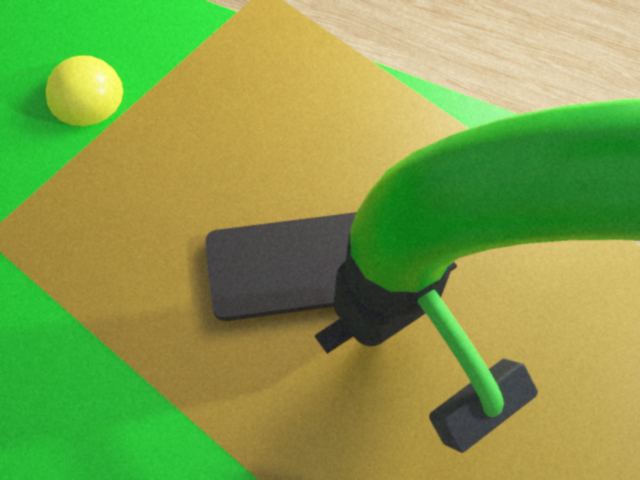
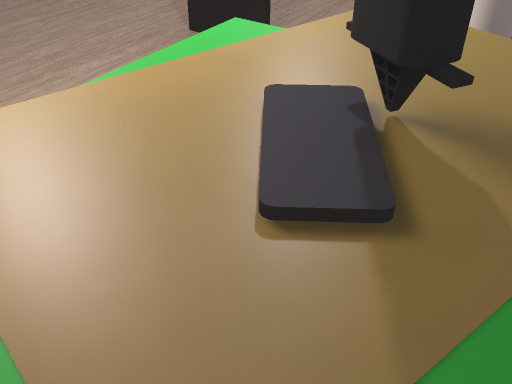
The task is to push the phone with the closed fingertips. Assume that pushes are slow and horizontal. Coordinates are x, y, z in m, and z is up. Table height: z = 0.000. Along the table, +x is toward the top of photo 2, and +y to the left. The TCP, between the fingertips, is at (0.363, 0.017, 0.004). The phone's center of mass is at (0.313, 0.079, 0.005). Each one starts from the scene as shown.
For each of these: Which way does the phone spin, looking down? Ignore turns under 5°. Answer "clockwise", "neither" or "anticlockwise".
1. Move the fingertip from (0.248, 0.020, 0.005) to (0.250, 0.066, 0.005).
clockwise
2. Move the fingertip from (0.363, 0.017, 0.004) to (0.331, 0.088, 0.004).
anticlockwise
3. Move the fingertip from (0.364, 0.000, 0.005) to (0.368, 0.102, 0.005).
anticlockwise
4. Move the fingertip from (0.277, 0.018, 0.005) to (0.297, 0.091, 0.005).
clockwise
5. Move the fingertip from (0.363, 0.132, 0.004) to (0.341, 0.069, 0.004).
clockwise
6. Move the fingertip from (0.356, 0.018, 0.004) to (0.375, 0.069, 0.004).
anticlockwise
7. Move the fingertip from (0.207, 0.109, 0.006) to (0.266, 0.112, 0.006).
clockwise
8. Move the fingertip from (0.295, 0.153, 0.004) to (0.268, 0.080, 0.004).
anticlockwise
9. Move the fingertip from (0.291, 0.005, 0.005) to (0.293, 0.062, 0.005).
clockwise
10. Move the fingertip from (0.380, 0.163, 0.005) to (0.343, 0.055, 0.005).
clockwise
